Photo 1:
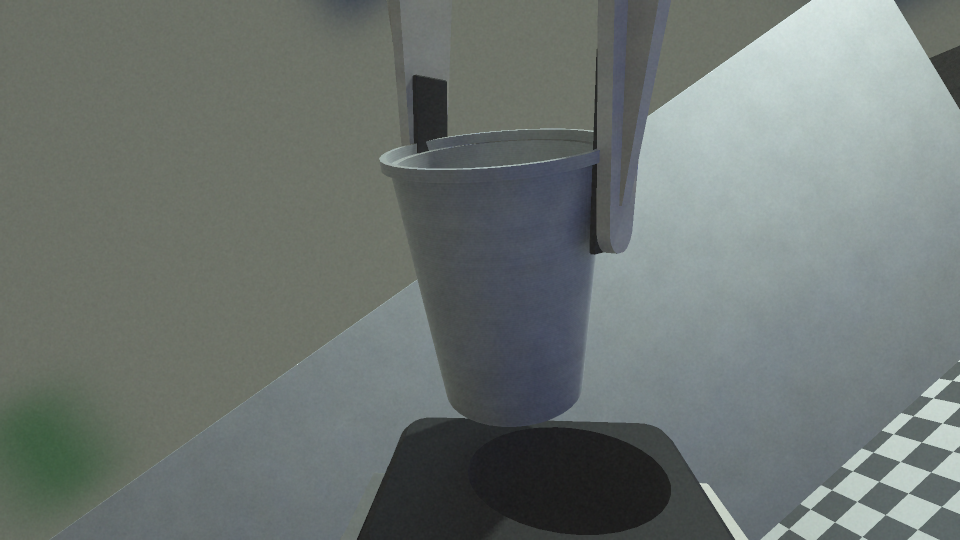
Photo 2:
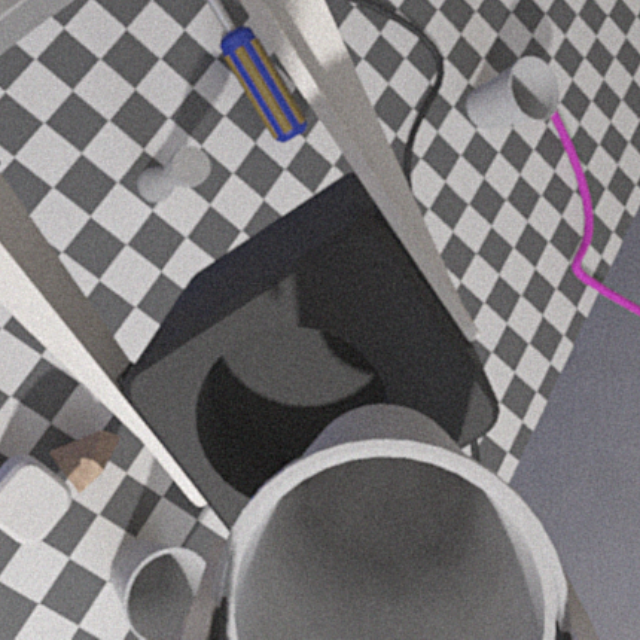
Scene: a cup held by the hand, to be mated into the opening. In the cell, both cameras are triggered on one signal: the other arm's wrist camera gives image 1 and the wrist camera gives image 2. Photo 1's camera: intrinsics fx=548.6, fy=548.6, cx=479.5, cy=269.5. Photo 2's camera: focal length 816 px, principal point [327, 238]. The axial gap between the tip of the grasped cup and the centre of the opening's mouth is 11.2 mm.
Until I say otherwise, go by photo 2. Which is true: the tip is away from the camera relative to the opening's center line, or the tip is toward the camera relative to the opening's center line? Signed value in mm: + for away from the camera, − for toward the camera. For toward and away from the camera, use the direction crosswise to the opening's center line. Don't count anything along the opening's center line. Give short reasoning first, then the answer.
Photo 2: tip at [384, 485], opening at [293, 420]
Photo 1: tip at [513, 384], opening at [566, 471]
Let g be the gap along the axis, d the offset away from photo 2's camera, and s the offset to the right in photo 2
s ≈ 17.0 mm
In photo 2 it looks 9.2 mm out along the axis: 0.43 g + 0.89 d - 0.11 s = 9.2
In photo 1 it looks 16.6 mm out along the axis: 0.87 g + 0.44 d + 0.22 s = 16.6
Solving: g = 11.2 mm, d = 7.0 mm
Final answer: +7.0

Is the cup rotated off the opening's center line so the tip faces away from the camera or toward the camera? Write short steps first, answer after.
If it were straight, the cup would be seen about 30° from end-on
It's seen about 17° from end-on
Its tail end leans 30 - 17 = 13° toward the camera, so its tip points away from the camera
Final answer: Away
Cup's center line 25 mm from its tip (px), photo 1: [505, 277]
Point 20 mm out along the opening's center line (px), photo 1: [570, 371]
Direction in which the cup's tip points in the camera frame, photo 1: [0.09, 0.93, 0.36]
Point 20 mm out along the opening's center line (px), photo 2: [286, 472]
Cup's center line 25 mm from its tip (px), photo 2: [385, 536]
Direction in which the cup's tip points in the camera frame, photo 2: [0.06, -0.01, 1.00]
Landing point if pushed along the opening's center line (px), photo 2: [381, 454]
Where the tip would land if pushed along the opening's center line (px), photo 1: [512, 433]

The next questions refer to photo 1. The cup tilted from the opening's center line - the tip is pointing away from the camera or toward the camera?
Away

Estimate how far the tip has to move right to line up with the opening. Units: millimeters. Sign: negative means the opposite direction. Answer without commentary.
+11.2

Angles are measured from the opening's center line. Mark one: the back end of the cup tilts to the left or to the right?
left
